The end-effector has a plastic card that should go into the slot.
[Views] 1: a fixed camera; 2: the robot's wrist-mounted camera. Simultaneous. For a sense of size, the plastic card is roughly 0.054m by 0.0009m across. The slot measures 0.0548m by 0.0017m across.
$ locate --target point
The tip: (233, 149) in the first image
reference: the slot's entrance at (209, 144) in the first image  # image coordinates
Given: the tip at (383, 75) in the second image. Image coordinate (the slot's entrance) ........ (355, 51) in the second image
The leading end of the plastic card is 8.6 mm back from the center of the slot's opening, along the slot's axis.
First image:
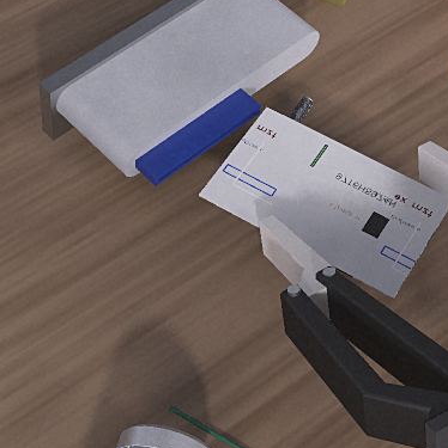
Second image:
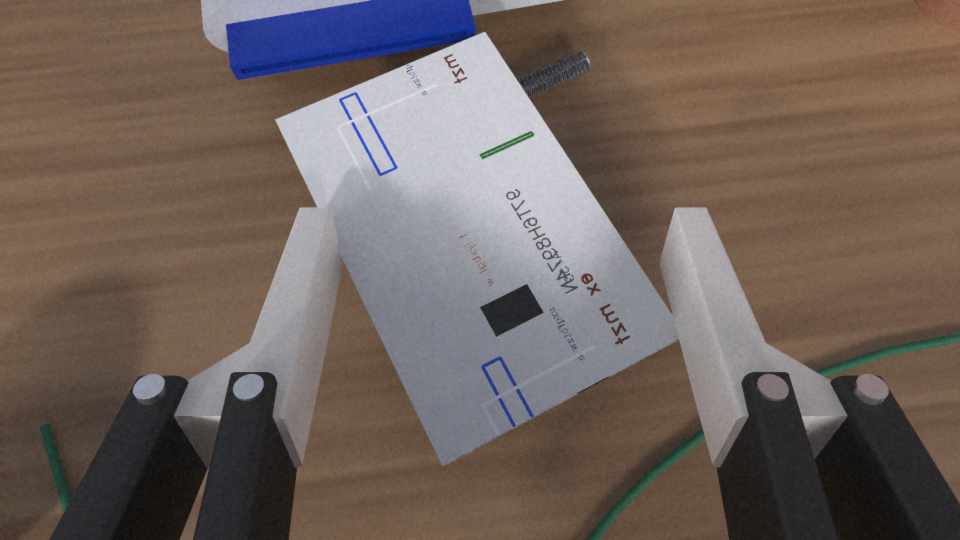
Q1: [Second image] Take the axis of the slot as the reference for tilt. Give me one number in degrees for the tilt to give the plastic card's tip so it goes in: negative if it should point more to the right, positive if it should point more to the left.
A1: -16°

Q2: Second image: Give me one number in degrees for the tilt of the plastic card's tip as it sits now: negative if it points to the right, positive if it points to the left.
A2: +16°

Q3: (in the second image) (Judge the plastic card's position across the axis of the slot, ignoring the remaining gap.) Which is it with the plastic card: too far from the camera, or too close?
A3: Too close to the camera, 0.9 mm.

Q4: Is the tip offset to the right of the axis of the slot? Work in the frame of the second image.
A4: yes

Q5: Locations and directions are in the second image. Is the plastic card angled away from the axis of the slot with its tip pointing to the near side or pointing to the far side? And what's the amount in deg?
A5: far side, 1°
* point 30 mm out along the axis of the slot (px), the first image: (260, 190)
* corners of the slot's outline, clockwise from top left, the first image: (160, 178), (256, 110), (256, 113), (160, 180)
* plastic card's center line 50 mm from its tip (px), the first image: (342, 205)
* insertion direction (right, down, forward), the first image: [-0.67, -0.62, 0.41]
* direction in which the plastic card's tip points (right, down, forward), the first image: [-0.84, -0.45, 0.29]
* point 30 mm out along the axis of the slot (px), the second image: (374, 158)
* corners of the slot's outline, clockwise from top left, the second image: (242, 68), (465, 30), (465, 35), (245, 73)
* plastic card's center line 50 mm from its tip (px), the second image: (481, 247)
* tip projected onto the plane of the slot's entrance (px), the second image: (377, 46)
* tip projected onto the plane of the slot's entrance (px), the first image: (218, 137)

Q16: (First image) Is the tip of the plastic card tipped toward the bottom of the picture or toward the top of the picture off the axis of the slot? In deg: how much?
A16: down, 14°

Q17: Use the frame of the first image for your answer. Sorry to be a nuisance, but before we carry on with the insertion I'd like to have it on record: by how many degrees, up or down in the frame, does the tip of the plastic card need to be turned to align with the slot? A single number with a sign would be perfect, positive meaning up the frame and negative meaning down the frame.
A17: +14°
